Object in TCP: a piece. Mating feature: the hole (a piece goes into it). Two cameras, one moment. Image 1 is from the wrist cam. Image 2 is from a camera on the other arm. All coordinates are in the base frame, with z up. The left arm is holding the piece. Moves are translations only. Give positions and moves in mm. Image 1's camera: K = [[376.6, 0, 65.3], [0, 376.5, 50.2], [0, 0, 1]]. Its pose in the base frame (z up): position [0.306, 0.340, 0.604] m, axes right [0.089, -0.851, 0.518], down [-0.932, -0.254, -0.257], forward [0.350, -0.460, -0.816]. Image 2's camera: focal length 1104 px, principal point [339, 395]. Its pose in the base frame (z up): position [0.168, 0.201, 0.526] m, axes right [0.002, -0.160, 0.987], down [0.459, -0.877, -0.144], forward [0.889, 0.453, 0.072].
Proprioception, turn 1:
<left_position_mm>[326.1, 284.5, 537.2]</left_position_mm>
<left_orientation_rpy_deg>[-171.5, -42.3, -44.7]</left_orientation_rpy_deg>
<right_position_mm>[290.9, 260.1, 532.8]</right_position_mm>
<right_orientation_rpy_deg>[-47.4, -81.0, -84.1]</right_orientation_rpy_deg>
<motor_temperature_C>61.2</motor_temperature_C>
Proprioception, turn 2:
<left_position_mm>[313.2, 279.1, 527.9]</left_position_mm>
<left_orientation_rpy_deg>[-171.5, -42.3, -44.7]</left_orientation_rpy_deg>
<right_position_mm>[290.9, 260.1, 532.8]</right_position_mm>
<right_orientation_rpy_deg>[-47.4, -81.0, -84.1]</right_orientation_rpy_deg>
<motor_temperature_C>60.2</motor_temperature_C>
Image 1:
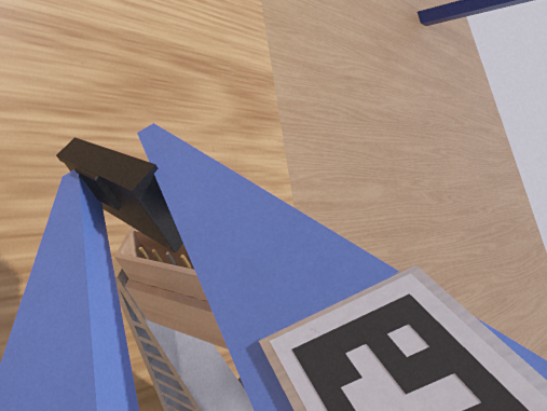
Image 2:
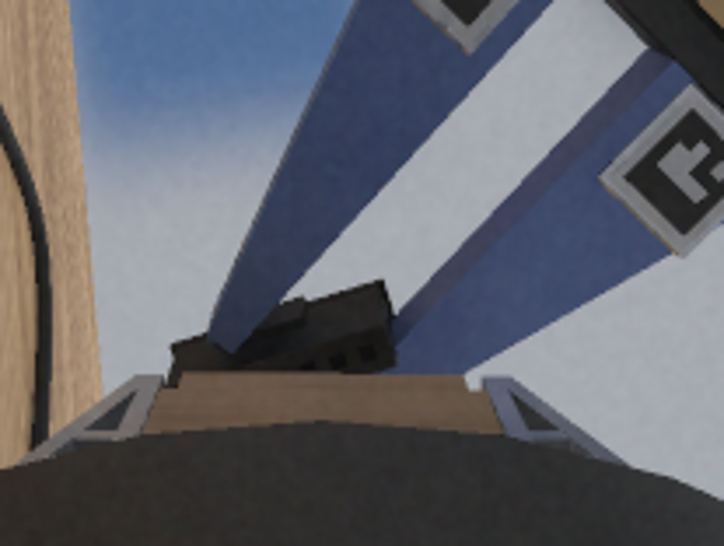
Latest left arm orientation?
[-171.5, -42.3, -44.7]

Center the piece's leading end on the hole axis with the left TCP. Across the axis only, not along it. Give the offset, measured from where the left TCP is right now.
[0.1, -1.0, 5.9]
